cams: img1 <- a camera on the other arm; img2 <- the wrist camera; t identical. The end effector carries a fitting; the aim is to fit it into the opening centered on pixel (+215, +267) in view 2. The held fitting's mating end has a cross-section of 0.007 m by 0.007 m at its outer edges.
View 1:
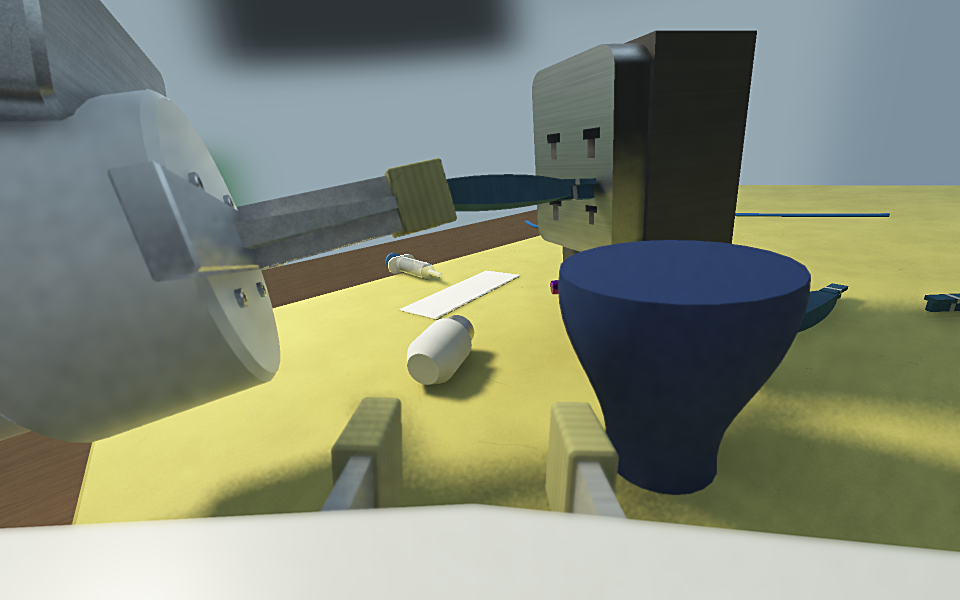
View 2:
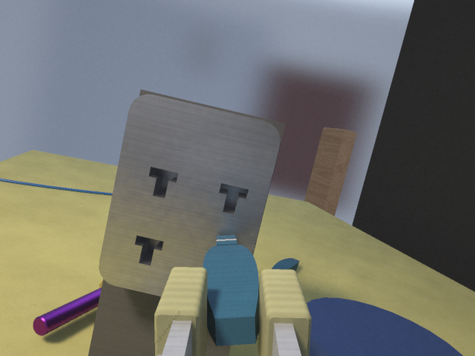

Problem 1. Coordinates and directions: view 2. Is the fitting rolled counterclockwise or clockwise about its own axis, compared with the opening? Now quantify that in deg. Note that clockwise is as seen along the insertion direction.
counterclockwise, 15.2°

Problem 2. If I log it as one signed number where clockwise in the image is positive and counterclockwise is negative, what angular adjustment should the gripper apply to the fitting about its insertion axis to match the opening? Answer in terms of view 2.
15.2°

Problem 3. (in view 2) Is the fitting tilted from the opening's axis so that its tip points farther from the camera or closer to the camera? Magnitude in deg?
farther, 5.0°

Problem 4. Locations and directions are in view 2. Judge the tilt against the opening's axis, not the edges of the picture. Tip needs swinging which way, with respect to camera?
Toward the camera.

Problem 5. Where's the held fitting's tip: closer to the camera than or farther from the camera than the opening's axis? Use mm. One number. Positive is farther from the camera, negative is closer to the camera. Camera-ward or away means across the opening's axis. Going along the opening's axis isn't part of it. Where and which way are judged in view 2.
-10.1

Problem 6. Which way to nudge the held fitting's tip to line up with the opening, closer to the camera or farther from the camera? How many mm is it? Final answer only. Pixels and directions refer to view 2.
farther, 10.1 mm

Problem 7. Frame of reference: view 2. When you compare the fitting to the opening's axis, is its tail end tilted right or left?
right

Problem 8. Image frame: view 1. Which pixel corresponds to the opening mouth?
[591, 215]

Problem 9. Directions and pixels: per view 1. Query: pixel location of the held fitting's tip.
[591, 189]

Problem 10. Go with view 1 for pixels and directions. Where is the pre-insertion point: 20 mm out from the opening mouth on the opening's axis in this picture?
[547, 222]

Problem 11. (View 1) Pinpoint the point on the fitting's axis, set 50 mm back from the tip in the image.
[472, 194]

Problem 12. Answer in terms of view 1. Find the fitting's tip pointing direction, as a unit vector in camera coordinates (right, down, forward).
[0.91, -0.14, 0.39]

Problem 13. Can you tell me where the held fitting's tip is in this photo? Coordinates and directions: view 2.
[226, 244]

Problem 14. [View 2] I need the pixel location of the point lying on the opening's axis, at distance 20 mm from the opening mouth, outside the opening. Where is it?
[211, 288]

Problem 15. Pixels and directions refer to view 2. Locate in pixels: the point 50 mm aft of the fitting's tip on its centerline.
[231, 289]

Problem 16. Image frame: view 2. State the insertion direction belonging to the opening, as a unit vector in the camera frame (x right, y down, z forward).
[0.02, -0.12, 0.99]

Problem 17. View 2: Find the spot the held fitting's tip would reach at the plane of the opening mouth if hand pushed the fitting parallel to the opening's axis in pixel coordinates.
[226, 243]

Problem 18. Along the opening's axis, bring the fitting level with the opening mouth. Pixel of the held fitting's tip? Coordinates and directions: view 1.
[594, 189]
